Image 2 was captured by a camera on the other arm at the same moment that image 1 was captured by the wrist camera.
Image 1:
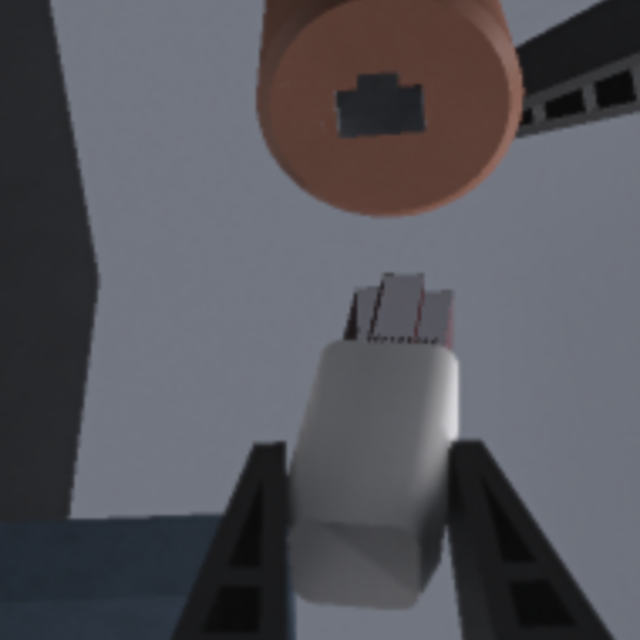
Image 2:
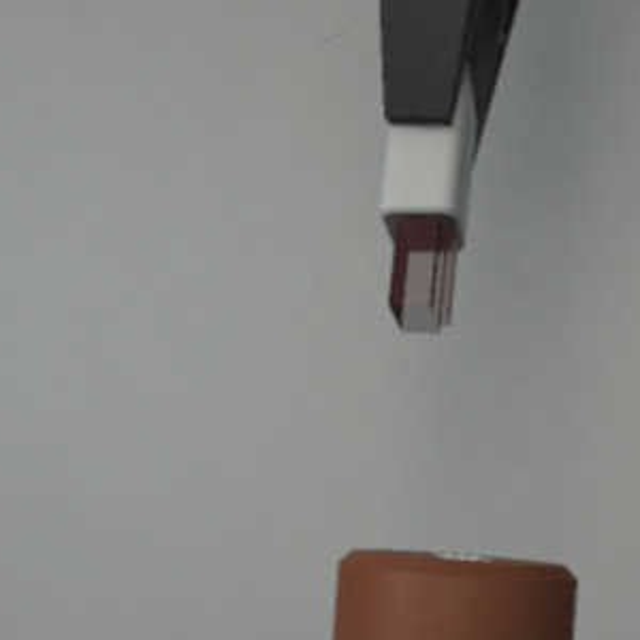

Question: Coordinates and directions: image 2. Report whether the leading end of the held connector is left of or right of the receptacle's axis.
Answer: left

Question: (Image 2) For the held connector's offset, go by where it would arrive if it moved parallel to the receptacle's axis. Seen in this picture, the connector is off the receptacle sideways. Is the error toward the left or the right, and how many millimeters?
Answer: Toward the left, 9.2 mm

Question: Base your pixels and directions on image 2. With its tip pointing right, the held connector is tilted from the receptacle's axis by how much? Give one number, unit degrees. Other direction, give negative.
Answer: -1

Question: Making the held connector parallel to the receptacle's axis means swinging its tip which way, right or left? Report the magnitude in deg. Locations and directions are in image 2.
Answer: 1° right

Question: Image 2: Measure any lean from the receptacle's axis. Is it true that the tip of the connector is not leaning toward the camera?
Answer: No

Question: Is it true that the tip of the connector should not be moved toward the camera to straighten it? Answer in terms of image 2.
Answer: Yes

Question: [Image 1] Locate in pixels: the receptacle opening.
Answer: (380, 111)

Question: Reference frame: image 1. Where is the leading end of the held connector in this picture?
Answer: (405, 312)

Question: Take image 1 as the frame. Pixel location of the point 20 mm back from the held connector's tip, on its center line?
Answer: (384, 414)

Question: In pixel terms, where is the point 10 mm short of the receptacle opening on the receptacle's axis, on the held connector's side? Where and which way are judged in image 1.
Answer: (383, 143)

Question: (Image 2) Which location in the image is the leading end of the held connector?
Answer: (414, 320)

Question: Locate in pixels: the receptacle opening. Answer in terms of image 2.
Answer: (454, 556)

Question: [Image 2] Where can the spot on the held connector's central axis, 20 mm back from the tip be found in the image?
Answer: (426, 205)

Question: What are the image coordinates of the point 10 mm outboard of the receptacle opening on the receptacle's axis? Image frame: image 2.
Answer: (459, 494)

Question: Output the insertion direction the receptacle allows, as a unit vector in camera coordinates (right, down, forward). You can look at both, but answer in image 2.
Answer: [-0.07, 1.00, -0.01]

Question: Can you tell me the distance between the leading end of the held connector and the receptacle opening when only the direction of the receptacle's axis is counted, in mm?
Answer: 37.3

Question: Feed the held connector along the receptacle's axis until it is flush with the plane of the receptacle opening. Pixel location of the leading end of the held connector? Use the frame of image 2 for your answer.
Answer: (397, 552)

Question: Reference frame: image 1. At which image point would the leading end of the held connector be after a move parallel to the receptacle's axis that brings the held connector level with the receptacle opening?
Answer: (391, 168)

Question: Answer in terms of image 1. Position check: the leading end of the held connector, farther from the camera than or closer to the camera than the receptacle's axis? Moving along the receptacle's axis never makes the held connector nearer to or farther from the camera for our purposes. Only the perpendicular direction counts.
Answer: farther

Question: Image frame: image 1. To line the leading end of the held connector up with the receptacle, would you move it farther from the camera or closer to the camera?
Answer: closer

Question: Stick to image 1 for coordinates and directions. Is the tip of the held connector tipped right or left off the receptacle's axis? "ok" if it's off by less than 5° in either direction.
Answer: right
